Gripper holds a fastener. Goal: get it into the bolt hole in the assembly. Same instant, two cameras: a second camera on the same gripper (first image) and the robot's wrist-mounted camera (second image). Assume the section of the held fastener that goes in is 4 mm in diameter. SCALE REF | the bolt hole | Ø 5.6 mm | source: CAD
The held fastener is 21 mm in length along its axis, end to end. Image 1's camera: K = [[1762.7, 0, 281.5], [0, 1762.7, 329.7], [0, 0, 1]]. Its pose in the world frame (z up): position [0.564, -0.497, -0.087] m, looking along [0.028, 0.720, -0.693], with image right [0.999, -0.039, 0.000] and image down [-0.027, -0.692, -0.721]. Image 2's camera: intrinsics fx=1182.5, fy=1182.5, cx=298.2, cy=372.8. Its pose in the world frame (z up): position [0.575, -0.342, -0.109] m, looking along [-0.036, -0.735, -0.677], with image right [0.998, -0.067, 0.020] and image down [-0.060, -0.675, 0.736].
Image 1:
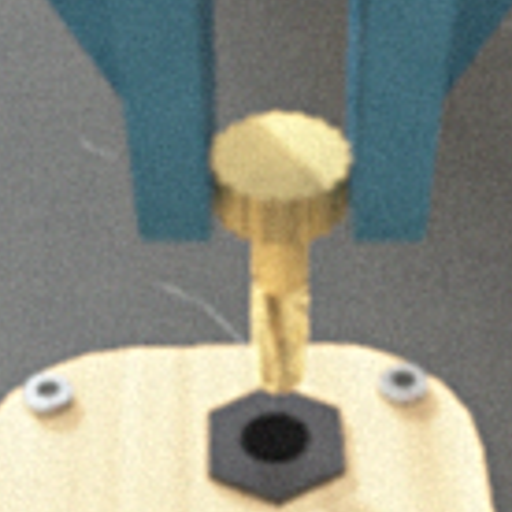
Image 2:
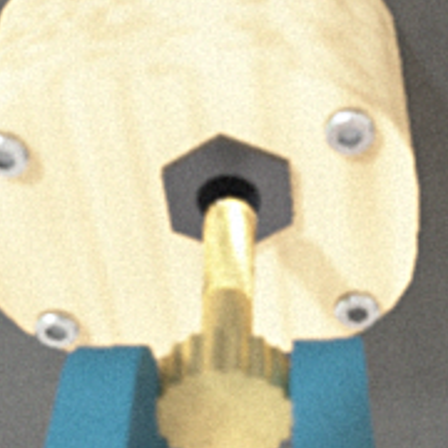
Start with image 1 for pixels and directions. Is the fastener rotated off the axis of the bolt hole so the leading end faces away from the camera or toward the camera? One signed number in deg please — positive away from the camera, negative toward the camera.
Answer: 0

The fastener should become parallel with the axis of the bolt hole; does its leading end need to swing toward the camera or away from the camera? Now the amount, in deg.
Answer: 0°

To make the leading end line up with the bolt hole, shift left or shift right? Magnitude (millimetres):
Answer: 0.4 mm left

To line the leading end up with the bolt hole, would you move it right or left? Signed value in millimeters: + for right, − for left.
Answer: -0.4

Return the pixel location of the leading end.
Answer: x=280, y=374

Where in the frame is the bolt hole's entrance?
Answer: x=275, y=437

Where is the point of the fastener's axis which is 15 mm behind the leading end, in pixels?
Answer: x=280, y=223

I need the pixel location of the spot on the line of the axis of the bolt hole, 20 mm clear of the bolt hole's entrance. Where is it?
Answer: x=274, y=241

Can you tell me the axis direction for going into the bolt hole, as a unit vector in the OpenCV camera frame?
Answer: [0.00, 0.72, 0.69]

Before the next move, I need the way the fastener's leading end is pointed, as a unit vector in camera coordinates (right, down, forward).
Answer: [0.00, 0.72, 0.69]

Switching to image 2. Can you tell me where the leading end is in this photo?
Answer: x=230, y=218

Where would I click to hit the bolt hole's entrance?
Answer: x=228, y=200

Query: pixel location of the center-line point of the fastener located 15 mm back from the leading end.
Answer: x=226, y=354

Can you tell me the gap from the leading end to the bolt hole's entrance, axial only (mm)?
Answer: 4.8

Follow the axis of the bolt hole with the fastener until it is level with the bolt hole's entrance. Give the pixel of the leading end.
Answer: x=231, y=180

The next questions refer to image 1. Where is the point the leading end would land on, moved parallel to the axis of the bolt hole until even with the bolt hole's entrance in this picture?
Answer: x=280, y=418
